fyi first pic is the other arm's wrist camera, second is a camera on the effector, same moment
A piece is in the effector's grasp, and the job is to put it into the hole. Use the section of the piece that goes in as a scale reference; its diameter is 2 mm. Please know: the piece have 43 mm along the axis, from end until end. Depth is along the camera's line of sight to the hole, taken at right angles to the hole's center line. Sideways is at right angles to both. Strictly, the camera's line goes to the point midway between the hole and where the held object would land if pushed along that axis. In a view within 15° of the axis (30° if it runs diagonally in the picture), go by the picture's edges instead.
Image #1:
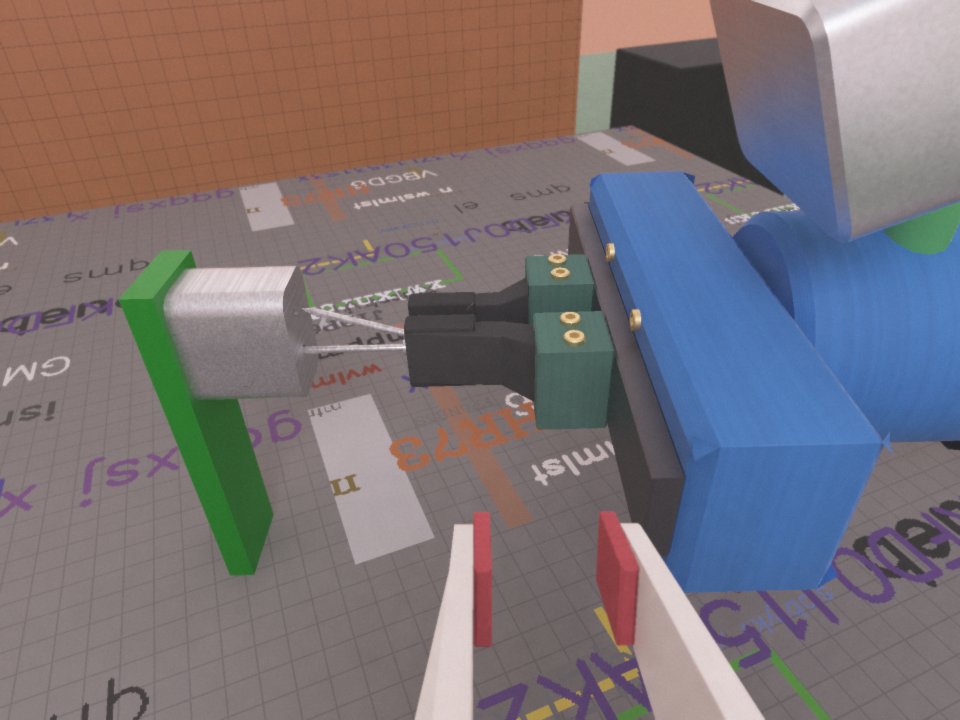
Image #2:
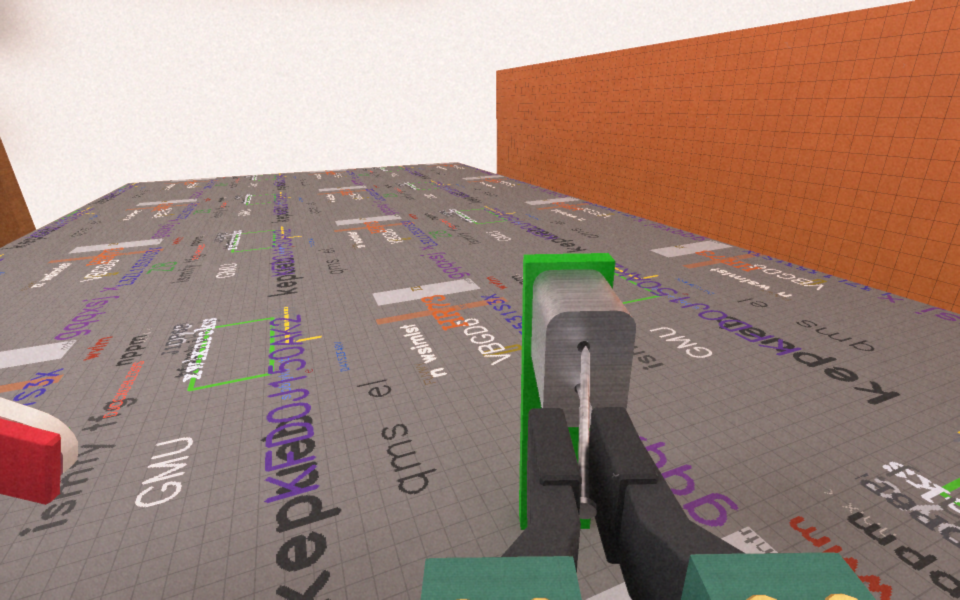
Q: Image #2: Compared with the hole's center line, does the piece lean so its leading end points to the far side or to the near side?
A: Near side

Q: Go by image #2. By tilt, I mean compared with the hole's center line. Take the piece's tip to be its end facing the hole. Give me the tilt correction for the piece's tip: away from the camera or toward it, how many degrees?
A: Away from the camera, 4°

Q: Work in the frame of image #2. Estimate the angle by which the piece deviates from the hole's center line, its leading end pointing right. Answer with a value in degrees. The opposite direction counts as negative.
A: 15

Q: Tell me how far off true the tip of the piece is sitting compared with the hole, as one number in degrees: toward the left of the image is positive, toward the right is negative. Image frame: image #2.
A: -15°

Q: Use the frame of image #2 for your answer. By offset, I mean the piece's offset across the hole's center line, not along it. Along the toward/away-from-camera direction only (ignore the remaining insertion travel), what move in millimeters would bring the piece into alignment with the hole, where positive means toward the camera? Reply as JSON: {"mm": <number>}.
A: {"mm": -1.1}

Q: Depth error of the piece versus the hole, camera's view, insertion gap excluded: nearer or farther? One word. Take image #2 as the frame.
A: nearer
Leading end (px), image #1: (302, 308)
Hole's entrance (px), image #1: (295, 312)
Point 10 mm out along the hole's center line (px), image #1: (333, 311)
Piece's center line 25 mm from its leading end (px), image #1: (393, 330)
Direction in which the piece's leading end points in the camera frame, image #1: [-0.97, -0.23, 0.07]
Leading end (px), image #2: (585, 346)
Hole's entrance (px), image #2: (583, 346)
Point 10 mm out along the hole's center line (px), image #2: (592, 368)
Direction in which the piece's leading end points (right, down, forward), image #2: [0.20, -0.53, 0.83]
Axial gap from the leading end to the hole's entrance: 1.9 mm
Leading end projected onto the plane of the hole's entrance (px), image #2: (584, 342)
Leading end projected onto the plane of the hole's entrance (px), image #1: (295, 308)

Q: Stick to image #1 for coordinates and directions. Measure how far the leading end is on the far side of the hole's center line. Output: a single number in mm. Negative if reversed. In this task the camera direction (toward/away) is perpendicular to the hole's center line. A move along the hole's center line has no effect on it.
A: -0.6

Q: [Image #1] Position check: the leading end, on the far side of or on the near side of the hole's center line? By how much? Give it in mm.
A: Near side, 0.6 mm
